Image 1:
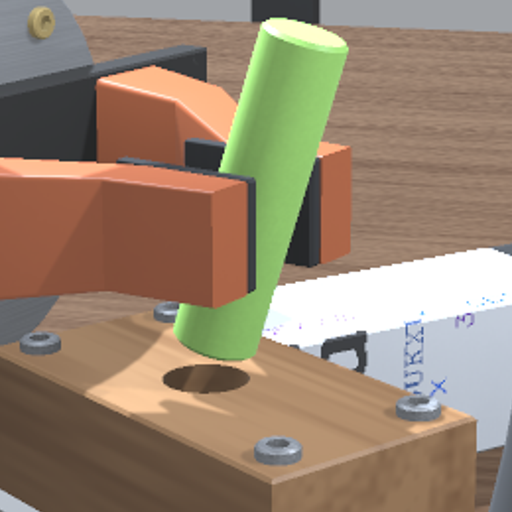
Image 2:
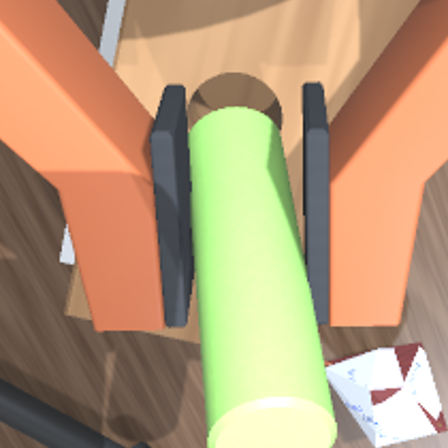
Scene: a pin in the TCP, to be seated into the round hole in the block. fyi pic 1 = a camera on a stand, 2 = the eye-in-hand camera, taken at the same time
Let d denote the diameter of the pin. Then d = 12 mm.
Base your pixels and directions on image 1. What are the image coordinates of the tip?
[213, 343]
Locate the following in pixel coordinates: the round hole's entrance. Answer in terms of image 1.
[206, 378]
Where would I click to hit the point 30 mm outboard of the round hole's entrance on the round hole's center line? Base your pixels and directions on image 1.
[203, 168]
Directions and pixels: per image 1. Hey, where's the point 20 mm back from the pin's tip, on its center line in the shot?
[253, 212]
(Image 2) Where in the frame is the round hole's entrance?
[234, 118]
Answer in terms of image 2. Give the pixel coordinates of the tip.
[233, 144]
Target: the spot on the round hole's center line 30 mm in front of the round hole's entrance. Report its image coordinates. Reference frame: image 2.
[224, 221]
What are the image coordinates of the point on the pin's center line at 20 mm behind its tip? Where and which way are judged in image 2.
[248, 253]
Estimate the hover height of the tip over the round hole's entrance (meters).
0.0053
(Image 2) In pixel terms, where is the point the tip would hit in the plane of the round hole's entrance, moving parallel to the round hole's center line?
[235, 129]
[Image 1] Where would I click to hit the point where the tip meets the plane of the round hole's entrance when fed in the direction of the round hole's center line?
[214, 380]
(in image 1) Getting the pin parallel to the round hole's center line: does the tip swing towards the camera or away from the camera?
Towards
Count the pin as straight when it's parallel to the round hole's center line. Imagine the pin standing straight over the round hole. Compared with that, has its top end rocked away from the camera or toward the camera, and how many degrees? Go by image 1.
Toward the camera, 4.5 degrees.
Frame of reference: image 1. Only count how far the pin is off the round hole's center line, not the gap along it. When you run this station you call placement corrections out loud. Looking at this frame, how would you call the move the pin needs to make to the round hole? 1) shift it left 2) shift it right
1
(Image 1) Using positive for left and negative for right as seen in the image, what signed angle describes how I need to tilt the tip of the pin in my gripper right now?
-15.9°
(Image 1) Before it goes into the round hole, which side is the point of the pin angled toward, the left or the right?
It's angled toward the left.
